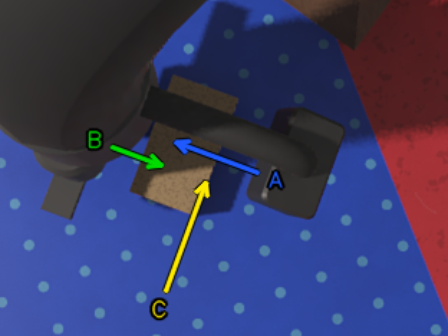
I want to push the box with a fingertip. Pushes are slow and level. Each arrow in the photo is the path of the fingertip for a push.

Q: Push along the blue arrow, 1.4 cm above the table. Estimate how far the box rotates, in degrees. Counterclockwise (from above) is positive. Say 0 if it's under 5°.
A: 0
